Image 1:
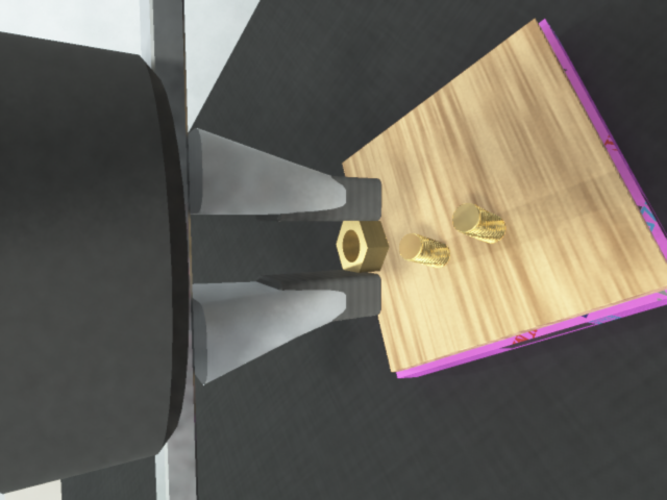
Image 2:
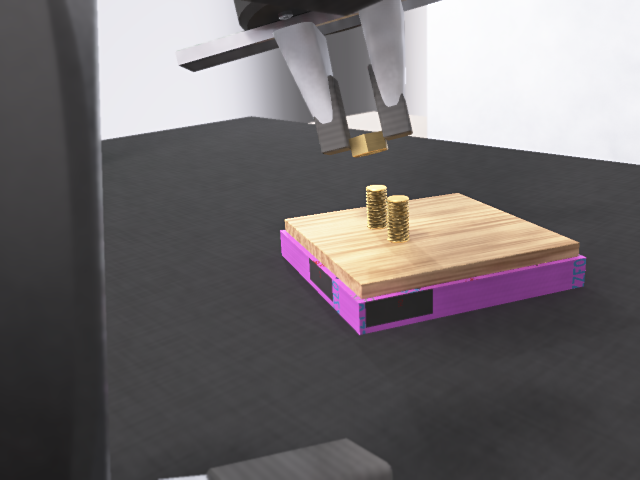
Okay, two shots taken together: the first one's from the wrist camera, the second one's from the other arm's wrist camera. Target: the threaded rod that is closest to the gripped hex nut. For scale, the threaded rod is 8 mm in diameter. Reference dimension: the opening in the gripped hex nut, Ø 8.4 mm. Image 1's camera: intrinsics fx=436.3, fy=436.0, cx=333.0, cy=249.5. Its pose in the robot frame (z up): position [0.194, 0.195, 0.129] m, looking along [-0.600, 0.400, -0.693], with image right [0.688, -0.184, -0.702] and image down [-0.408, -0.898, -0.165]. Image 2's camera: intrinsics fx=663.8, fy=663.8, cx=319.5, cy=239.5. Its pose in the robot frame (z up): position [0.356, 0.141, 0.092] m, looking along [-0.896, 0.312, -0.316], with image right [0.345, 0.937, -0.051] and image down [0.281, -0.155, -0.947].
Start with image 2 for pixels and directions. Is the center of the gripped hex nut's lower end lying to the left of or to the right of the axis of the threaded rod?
left

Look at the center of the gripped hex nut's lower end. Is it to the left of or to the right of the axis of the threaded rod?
left

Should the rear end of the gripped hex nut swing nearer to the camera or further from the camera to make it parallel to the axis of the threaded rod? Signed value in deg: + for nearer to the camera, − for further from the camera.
15

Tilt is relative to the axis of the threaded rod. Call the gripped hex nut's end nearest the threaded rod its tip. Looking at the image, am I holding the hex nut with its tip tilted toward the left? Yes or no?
No

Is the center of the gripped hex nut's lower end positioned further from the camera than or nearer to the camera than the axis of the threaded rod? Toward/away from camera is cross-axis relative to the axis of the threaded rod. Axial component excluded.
further

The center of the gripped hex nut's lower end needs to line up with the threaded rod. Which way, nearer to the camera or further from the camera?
nearer
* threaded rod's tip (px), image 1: (409, 246)
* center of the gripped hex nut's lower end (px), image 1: (372, 245)
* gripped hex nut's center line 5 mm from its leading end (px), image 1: (356, 245)
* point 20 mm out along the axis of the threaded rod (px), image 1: (362, 232)
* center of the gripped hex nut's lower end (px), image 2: (370, 153)
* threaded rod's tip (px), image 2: (376, 187)
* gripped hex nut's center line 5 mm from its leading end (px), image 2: (367, 140)
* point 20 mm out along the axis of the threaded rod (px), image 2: (375, 133)
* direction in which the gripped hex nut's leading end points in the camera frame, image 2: [0.23, 0.97, 0.04]
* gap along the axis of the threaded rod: 12 mm
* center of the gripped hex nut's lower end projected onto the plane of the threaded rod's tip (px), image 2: (371, 185)
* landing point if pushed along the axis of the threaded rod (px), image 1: (400, 252)

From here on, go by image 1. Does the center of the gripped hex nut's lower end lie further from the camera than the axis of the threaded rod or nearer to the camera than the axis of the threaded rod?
further

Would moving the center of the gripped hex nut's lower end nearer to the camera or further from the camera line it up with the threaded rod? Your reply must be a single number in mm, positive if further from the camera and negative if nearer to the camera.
-2

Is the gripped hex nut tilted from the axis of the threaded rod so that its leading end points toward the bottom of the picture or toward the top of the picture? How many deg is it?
up, 14 deg
